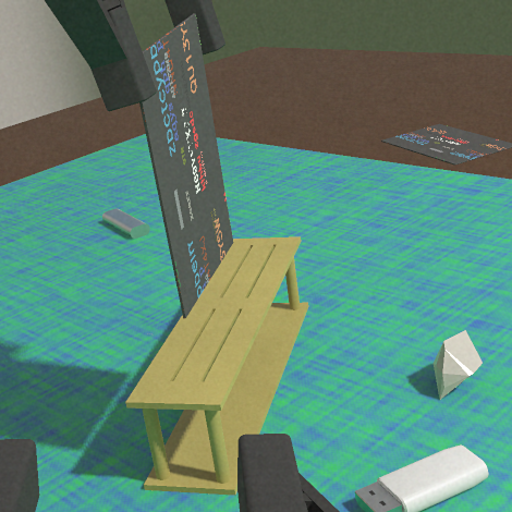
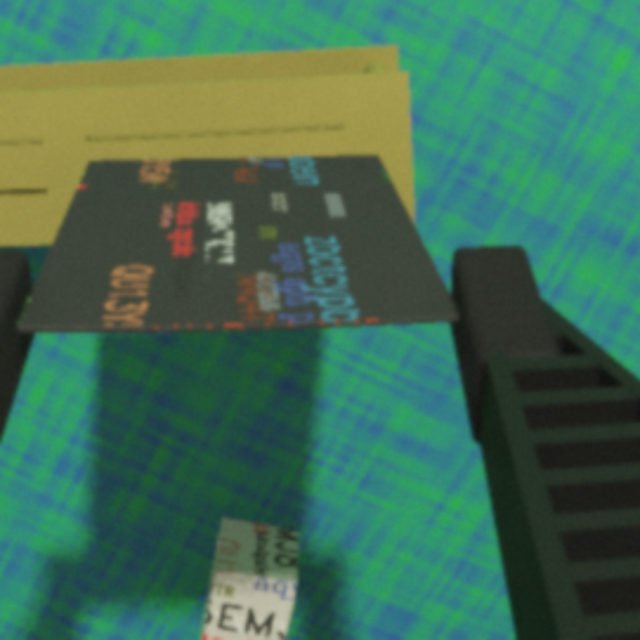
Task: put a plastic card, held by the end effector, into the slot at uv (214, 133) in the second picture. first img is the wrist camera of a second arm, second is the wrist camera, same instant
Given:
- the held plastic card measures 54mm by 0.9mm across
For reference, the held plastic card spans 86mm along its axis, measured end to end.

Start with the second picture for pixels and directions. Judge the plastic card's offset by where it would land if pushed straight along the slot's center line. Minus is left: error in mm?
5.9 mm
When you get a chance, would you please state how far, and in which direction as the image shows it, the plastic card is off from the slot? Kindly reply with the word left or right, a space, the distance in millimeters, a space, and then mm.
right 5.9 mm
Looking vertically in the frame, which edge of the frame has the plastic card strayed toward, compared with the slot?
The top edge
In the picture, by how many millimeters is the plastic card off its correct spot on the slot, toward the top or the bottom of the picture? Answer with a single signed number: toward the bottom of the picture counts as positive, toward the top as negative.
-1.7 mm
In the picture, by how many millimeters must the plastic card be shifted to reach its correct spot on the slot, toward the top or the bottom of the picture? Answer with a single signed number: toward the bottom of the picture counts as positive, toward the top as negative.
+1.7 mm
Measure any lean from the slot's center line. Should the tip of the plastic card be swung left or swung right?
It should be swung right.
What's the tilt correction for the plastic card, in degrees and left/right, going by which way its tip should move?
4° right
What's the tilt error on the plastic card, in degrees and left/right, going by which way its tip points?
4° left
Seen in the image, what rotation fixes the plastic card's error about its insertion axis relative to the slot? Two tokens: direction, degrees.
anticlockwise 3
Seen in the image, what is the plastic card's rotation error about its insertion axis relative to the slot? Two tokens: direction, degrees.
clockwise 3
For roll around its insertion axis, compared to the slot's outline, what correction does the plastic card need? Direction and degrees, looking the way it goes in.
Counterclockwise 3°
